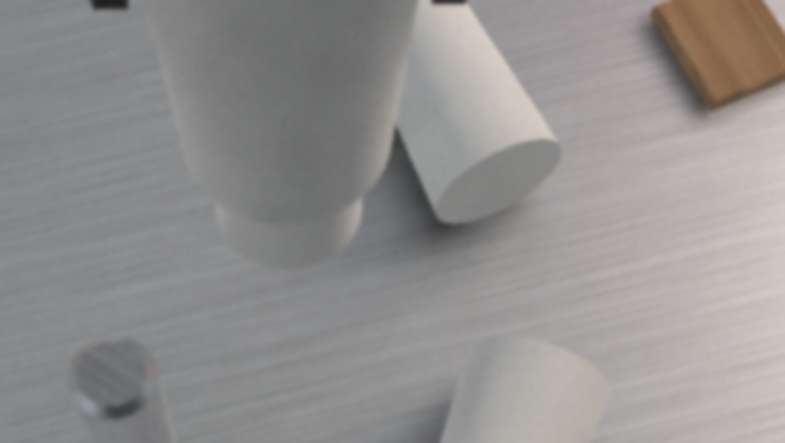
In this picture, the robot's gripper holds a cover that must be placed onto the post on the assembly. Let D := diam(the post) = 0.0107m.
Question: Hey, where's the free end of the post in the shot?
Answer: [111, 373]
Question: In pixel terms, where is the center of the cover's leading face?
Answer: [288, 208]
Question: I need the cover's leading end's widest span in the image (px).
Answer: 145
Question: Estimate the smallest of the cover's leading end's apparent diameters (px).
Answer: 122
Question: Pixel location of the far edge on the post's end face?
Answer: [107, 341]
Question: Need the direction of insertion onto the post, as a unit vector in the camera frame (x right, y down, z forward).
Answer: [0.00, 0.33, 0.94]
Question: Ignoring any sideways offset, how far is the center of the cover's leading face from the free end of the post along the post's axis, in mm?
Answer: 12 mm
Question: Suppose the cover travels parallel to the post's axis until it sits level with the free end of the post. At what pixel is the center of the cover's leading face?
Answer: [289, 253]
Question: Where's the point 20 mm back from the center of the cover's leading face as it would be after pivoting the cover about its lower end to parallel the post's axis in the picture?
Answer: [287, 112]
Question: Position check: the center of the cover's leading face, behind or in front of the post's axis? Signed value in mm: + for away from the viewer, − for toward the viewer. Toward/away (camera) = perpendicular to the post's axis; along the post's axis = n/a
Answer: +12
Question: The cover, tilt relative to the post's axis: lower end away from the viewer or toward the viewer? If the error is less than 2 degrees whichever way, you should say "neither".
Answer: toward
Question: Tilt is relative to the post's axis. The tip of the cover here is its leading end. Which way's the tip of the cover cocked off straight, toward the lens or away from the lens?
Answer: Toward
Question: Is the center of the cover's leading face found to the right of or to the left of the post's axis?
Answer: right
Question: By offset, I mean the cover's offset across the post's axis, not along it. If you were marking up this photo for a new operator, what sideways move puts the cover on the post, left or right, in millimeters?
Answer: Left, 23 mm
